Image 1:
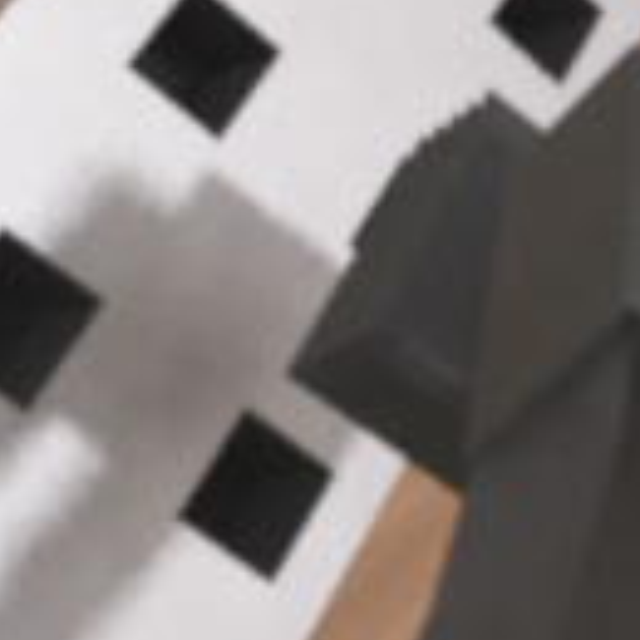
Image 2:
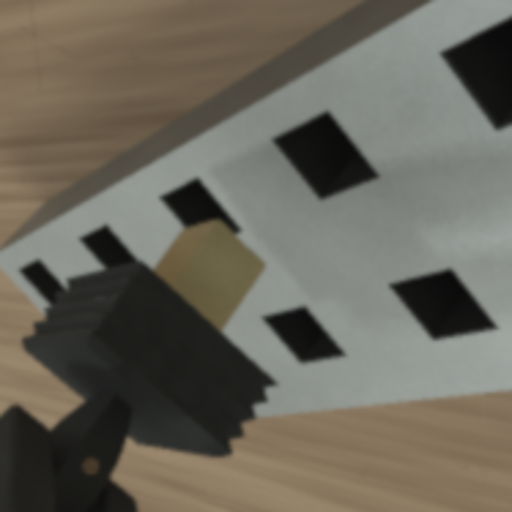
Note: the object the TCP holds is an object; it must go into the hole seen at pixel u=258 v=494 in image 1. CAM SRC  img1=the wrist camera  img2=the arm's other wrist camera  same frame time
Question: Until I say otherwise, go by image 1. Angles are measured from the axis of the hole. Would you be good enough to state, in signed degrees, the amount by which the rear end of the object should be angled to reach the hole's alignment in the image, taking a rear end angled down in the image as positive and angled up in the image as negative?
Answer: +11°
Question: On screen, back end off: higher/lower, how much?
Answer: Higher, 11°
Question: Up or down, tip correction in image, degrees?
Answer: Up 11°
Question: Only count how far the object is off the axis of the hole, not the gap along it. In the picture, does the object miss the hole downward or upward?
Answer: It misses upward in the picture.
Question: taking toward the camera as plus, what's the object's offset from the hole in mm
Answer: -5.9 mm
